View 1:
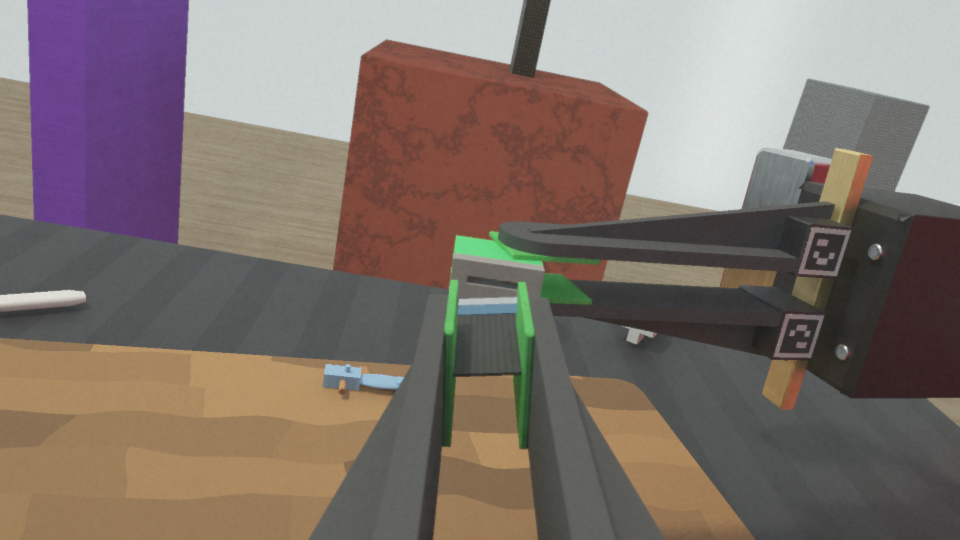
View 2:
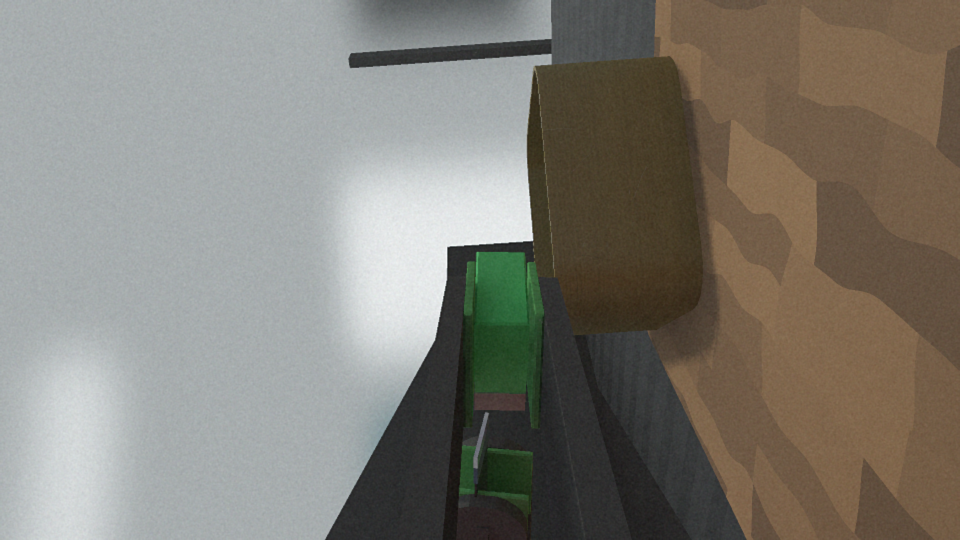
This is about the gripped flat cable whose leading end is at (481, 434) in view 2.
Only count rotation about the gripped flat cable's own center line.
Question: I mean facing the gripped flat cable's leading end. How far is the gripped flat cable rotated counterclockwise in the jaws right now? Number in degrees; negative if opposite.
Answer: -4

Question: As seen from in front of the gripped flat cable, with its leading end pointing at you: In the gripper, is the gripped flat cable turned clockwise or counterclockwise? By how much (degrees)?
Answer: 4 deg clockwise
